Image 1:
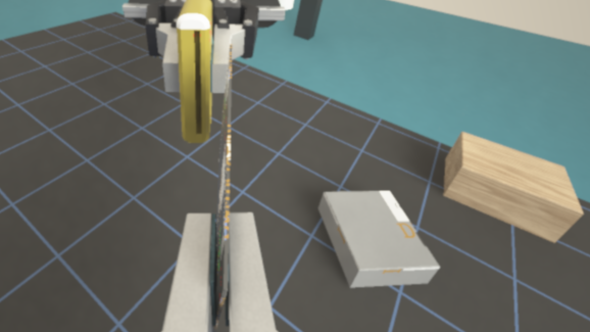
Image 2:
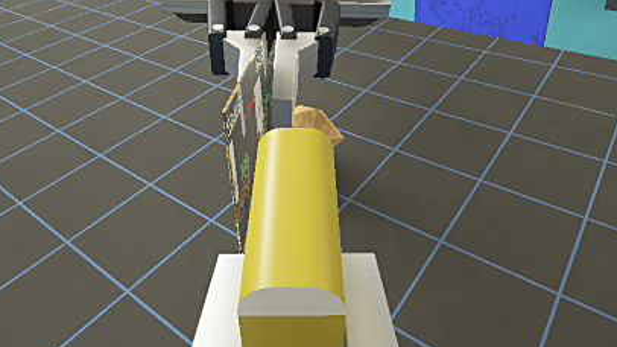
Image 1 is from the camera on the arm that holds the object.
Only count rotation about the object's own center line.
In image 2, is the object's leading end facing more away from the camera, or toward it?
toward

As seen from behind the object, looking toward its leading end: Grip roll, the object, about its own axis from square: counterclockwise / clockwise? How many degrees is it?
clockwise, 5.2°

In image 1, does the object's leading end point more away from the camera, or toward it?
away

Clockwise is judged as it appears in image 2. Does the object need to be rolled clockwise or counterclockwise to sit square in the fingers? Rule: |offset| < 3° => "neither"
clockwise
